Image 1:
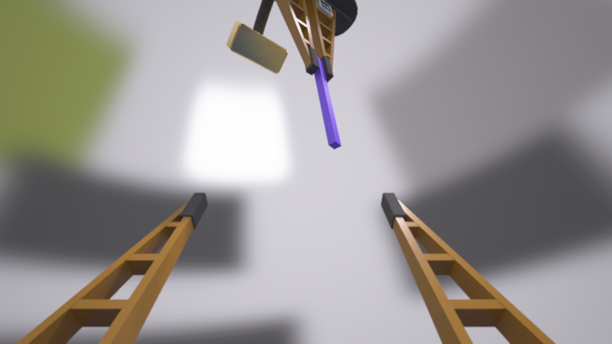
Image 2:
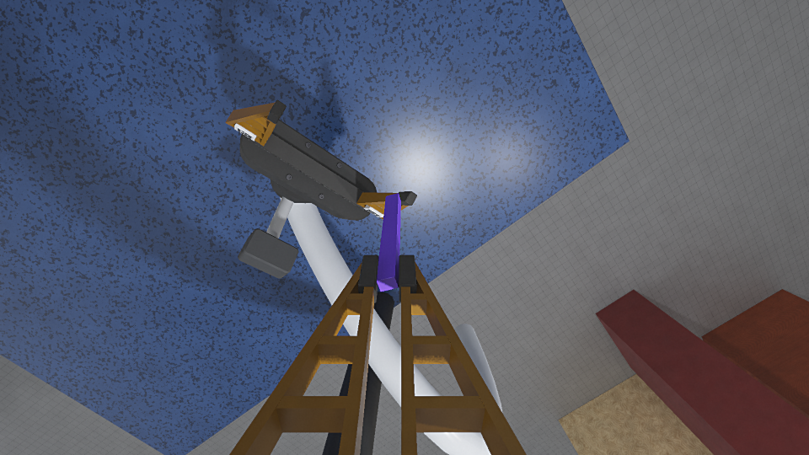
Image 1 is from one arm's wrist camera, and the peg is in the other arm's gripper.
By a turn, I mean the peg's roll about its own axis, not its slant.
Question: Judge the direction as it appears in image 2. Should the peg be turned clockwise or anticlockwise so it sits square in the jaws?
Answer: clockwise

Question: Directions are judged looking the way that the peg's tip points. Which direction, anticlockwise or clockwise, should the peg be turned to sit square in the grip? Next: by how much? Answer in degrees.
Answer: clockwise, 16°
